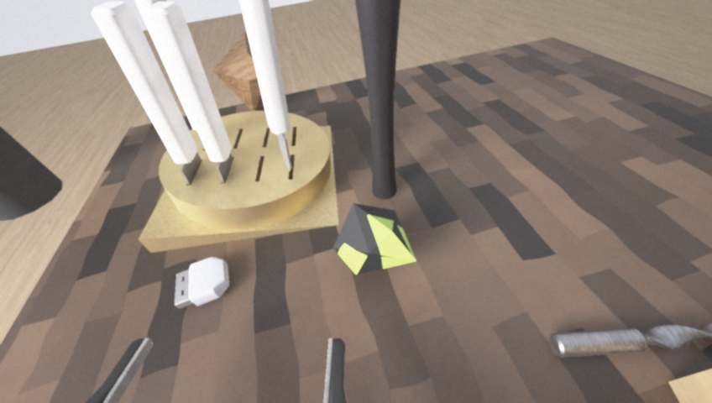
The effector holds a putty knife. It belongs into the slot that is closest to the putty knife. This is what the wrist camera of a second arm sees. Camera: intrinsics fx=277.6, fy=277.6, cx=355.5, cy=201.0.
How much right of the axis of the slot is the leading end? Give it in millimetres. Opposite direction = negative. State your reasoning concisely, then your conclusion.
Leading end at (287, 166), slot at (291, 166)
Gap along the axis ≈ 1.4 mm
Pushed straight in, it lands at (287, 167)
Its miss has a component of 3.9 px left
Scale that way ≈ 1.41 px/mm
Offset = 3.9 / 1.41 = 2.8 mm
So: -2.8
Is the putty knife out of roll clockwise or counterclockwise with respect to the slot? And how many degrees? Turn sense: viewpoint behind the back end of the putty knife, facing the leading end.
counterclockwise, 19 degrees
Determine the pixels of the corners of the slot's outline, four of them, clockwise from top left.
(290, 154), (294, 154), (292, 179), (288, 179)
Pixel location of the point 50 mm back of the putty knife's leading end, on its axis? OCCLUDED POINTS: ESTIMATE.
(273, 98)
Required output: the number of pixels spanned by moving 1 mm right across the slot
1.4
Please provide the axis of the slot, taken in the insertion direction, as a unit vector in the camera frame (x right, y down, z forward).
[-0.02, 0.70, 0.72]
